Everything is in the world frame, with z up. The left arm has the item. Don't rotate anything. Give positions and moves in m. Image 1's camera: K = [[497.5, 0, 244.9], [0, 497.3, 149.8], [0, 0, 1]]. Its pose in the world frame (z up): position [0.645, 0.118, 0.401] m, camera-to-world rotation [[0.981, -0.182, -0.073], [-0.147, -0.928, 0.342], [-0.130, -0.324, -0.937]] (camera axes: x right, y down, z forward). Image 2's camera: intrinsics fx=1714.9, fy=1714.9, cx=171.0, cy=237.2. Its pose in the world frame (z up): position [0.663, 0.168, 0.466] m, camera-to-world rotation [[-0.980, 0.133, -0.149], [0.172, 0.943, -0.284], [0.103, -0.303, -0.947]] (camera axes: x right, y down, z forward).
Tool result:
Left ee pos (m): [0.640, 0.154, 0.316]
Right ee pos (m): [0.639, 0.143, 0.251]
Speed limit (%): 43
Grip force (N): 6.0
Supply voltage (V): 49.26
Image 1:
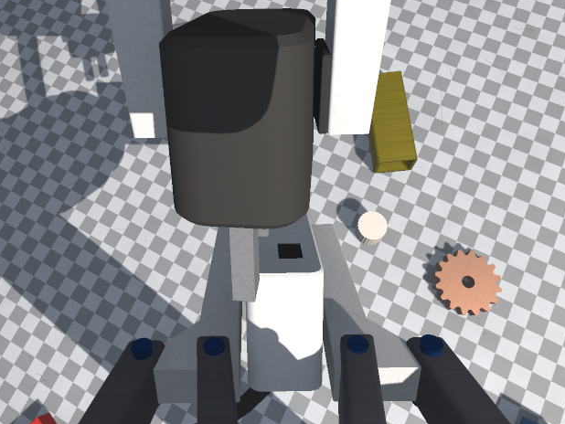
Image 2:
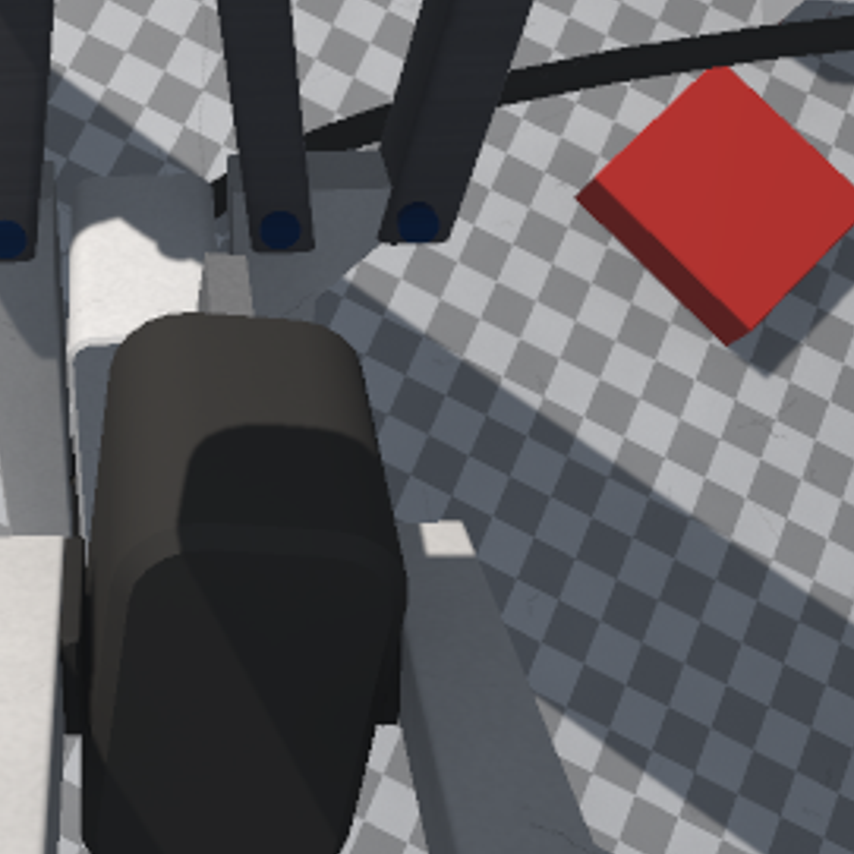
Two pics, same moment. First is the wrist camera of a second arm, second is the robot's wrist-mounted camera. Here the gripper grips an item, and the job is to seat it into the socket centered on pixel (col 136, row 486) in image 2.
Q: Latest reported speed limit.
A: 43%
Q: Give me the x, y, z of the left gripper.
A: [0.640, 0.154, 0.316]
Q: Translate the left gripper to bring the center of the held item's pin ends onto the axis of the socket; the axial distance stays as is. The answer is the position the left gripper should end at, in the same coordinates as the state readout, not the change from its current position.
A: [0.647, 0.164, 0.299]
